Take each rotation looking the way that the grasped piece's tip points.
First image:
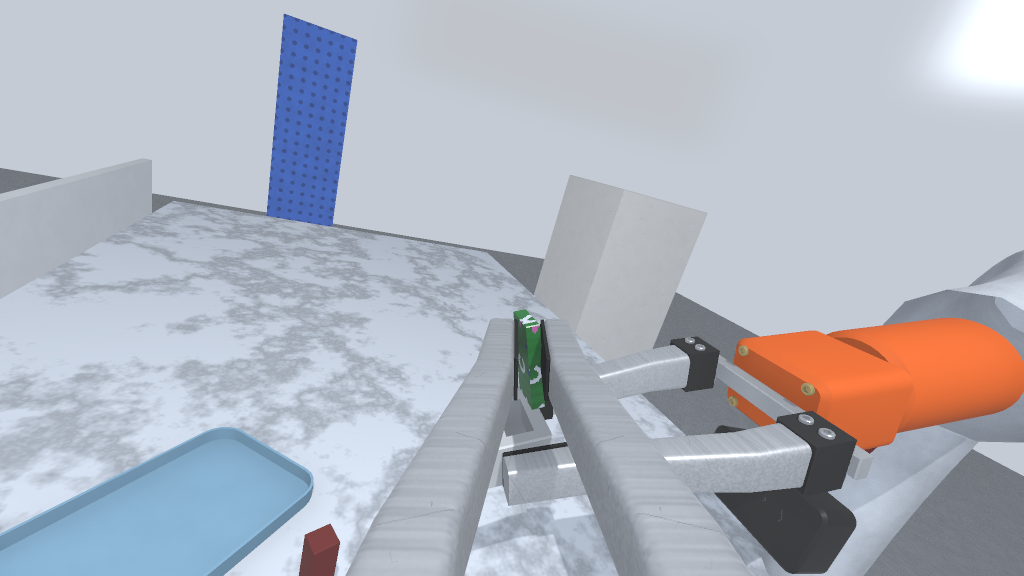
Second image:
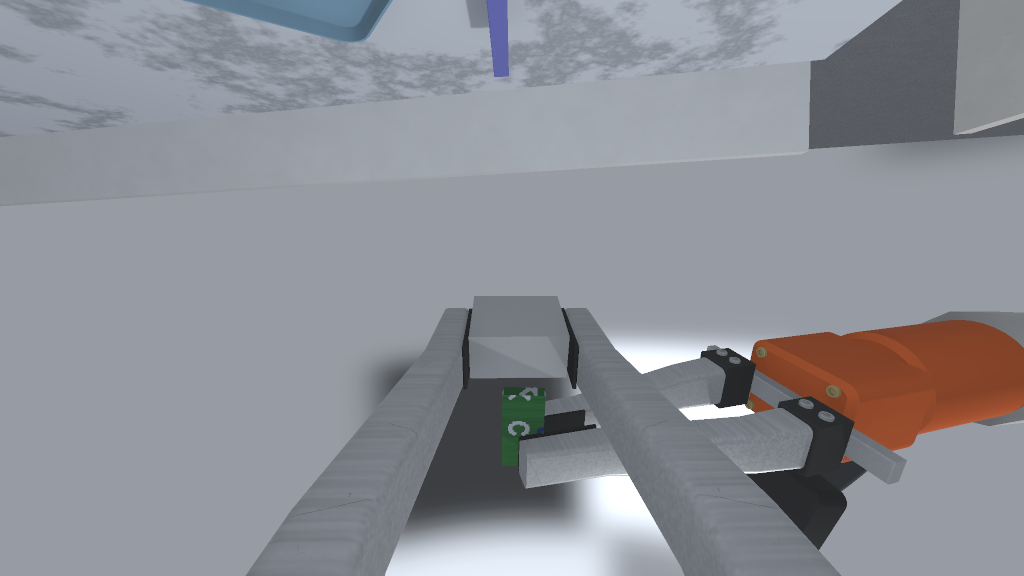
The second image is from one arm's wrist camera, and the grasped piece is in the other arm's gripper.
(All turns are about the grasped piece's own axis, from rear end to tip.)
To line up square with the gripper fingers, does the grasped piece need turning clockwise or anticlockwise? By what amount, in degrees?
Clockwise, 17.1°
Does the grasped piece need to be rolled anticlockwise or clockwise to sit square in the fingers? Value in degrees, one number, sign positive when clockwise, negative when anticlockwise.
17.1
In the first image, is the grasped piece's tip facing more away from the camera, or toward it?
Away
